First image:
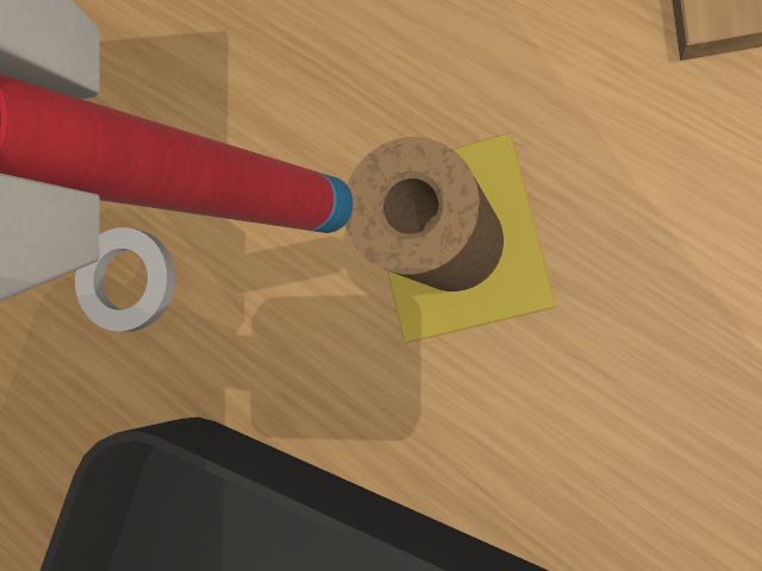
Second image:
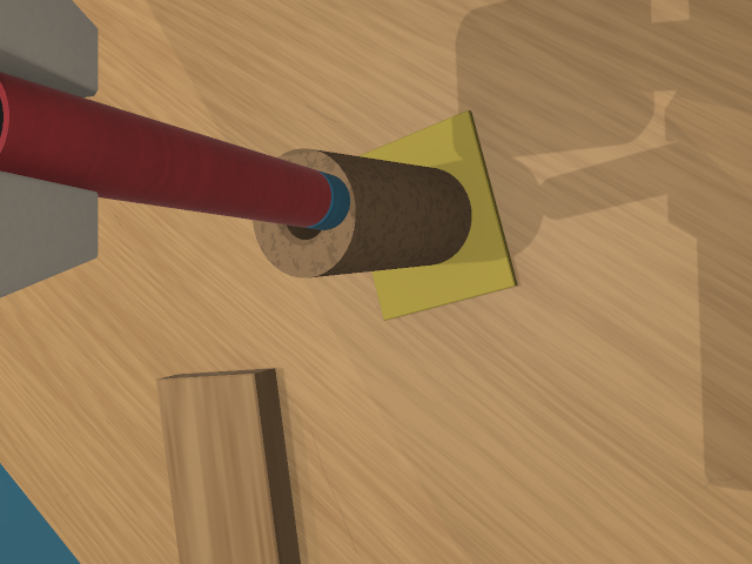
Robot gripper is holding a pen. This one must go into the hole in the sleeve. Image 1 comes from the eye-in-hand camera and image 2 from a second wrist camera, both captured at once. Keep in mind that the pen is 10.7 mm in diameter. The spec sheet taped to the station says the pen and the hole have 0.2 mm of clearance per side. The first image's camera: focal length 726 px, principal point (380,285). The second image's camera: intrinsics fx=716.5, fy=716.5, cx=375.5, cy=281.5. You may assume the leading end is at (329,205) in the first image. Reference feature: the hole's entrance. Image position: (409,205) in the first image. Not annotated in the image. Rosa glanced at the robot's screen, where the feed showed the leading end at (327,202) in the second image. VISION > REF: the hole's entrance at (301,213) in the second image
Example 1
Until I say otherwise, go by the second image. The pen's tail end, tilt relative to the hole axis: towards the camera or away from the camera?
towards

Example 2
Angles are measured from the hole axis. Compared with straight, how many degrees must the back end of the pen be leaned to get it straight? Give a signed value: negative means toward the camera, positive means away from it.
+8°

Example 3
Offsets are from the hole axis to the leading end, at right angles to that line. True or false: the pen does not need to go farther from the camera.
False

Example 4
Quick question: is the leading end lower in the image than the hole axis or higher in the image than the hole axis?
higher

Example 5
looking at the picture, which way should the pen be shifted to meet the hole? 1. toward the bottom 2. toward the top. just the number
1

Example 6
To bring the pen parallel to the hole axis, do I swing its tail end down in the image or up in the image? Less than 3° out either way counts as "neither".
down
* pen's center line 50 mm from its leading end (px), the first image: (150,164)
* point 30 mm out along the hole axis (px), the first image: (370,172)
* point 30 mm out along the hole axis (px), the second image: (198,211)
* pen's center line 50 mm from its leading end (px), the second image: (150,162)
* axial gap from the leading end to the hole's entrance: 9.4 mm
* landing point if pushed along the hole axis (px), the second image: (354,203)
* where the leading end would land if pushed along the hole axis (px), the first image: (344,213)

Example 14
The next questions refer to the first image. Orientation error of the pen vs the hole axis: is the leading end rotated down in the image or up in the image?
up

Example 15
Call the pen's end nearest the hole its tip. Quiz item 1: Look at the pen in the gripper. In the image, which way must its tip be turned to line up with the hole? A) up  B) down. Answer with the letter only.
B
